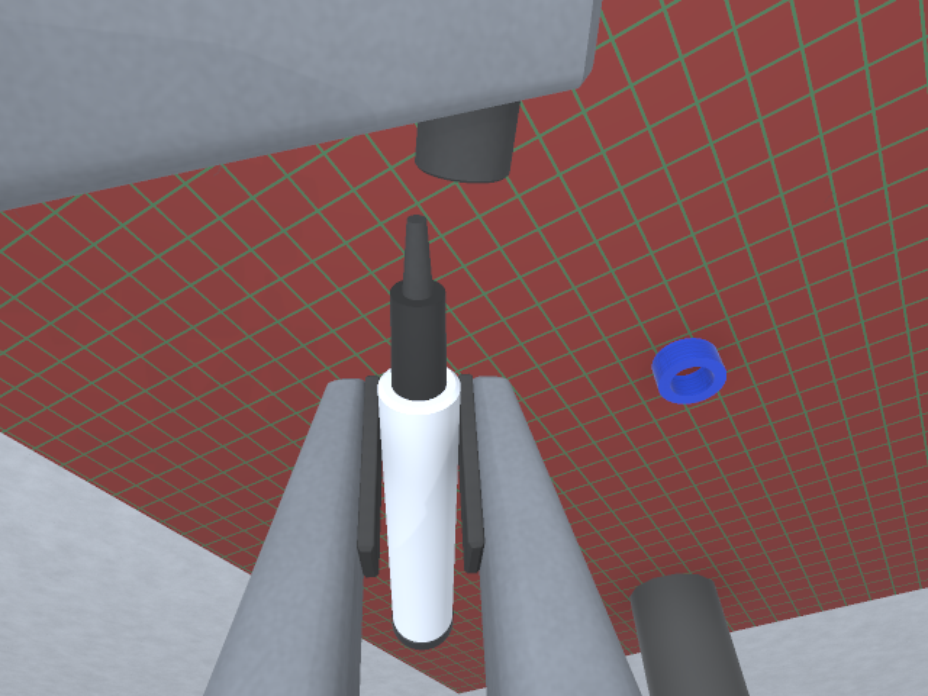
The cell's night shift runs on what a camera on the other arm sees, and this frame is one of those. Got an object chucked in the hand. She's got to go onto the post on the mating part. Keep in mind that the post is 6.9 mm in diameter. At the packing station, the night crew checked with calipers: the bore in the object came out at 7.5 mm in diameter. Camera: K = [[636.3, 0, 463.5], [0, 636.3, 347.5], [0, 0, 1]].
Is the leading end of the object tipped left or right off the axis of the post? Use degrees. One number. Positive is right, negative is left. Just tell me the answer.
-5

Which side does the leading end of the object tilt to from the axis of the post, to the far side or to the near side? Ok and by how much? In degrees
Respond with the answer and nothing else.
6° to the near side

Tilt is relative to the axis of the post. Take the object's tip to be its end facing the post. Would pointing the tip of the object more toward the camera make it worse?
Yes

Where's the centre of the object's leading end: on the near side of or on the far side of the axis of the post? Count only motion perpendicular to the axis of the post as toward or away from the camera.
Far side

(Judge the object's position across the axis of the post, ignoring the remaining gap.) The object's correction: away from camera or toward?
Toward the camera.
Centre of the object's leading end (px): [462, 169]
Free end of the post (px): [416, 219]
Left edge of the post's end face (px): [406, 218]
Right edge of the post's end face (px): [426, 219]
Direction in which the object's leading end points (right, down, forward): [-0.11, 0.85, 0.52]

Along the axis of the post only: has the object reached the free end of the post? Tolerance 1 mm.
No
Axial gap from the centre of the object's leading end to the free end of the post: 5.0 mm
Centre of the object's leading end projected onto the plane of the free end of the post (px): [460, 215]
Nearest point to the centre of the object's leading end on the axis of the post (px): [416, 172]
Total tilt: 8°
